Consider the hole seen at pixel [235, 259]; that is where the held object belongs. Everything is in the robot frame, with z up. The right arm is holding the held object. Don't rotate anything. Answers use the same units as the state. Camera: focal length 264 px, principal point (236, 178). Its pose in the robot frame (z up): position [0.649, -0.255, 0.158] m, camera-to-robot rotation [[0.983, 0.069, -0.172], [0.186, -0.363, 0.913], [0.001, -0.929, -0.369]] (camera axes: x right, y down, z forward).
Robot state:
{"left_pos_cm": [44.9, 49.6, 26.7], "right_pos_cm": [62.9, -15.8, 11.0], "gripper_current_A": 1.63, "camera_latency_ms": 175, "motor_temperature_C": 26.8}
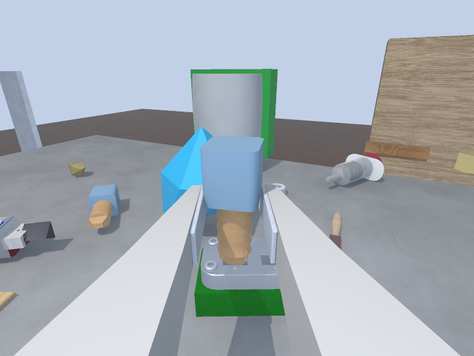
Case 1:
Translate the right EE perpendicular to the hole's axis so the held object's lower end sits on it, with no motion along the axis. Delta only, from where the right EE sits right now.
[-0.3, 1.6, 0.0]

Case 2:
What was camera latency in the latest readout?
175 ms

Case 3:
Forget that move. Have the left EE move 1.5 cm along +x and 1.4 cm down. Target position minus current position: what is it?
[1.5, 0.0, -1.4]
